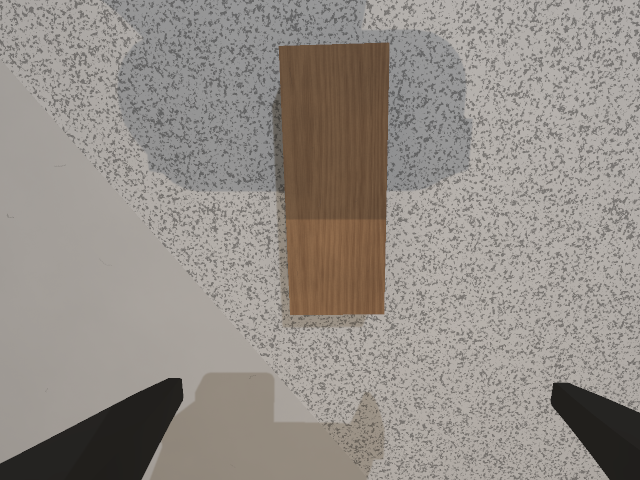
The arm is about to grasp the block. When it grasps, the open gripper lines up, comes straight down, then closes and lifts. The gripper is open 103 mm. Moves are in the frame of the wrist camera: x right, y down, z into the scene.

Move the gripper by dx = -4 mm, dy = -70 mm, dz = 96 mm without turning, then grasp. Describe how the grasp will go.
The fingers miss it, and close on air.

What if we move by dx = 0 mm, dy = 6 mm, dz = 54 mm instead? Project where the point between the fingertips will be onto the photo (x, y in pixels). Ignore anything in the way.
(349, 350)

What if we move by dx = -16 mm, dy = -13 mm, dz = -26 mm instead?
(302, 377)

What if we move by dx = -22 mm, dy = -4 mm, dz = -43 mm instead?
(259, 475)

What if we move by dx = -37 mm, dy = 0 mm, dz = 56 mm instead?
(263, 336)

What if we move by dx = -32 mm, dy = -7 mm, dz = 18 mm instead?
(260, 346)

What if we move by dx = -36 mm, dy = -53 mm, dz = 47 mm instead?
(263, 213)

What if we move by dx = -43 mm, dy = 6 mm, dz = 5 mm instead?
(217, 402)

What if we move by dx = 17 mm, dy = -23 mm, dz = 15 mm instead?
(412, 300)
